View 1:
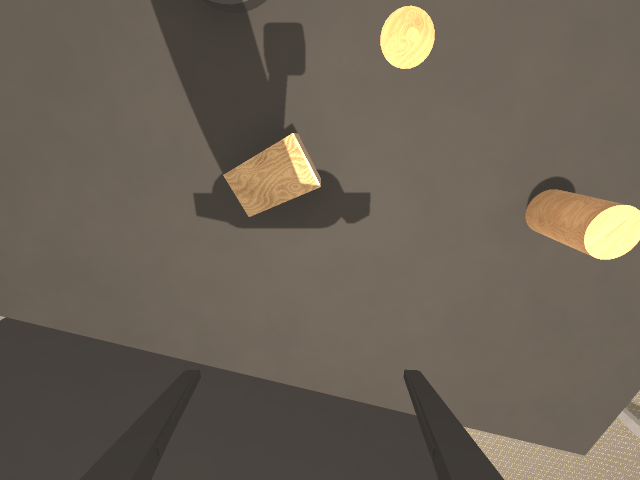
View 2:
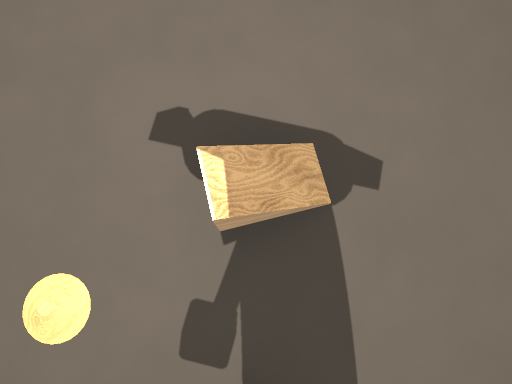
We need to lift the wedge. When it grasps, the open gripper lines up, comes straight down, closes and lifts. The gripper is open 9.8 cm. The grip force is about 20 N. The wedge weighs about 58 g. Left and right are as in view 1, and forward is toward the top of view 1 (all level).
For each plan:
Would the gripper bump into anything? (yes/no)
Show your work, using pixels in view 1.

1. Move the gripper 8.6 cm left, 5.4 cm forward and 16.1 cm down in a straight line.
Path of the gripper's tip: (301, 373) to (219, 198)
Height above the table: 17.6 cm to 1.5 cm
After 17.7 cm, a finger hits the wedge at (283, 202).
Answer: yes
